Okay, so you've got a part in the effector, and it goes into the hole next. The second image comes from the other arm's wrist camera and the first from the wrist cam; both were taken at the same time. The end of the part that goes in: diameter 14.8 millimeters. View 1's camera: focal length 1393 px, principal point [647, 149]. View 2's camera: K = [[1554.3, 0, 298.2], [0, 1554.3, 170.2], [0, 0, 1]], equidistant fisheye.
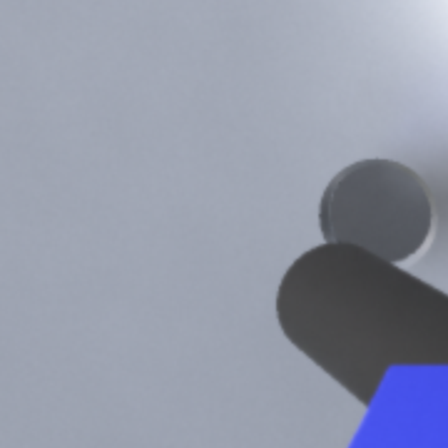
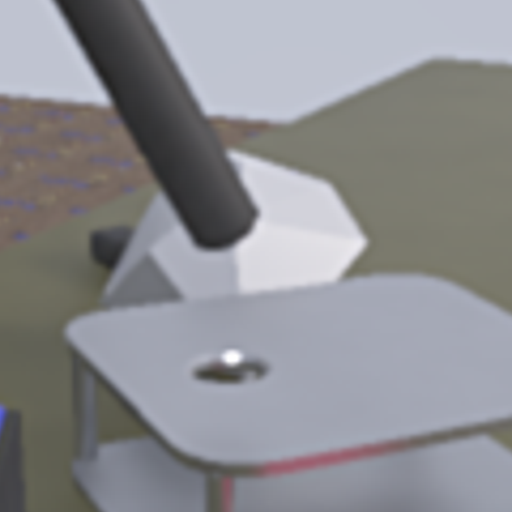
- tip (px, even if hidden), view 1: [330, 296]
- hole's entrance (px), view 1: [378, 216]
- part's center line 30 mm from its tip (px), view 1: [413, 354]
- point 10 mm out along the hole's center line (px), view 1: [365, 231]
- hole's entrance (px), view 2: [228, 367]
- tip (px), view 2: [231, 236]
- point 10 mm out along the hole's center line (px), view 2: [227, 320]
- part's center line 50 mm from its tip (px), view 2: [108, 19]
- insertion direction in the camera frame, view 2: [-0.01, 0.97, 0.23]
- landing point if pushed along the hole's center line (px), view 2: [231, 358]
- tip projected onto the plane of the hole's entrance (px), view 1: [366, 250]
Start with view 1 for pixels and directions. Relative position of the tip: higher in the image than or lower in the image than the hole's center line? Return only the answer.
lower
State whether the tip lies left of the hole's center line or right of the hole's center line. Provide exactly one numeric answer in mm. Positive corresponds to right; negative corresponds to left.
-1.9
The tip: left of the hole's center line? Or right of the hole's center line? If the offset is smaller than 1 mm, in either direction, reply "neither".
left
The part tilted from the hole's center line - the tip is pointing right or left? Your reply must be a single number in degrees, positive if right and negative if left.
-29
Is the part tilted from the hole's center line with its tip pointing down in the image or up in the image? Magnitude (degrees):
down, 1°
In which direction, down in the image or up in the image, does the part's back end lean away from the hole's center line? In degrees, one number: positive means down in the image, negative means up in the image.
-1
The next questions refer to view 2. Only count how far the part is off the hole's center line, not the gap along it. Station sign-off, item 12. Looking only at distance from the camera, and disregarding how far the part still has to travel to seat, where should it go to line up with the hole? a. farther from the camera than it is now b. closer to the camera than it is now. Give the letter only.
b
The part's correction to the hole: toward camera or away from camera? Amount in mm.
Toward camera, 5.3 mm.
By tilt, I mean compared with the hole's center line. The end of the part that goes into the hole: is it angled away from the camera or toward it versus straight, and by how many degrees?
Away from the camera, 8°
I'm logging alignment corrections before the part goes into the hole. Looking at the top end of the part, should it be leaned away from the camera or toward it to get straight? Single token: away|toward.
away
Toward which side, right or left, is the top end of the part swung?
left
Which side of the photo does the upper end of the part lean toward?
The left.
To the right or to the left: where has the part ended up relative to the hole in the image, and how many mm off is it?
To the right, 0.7 mm
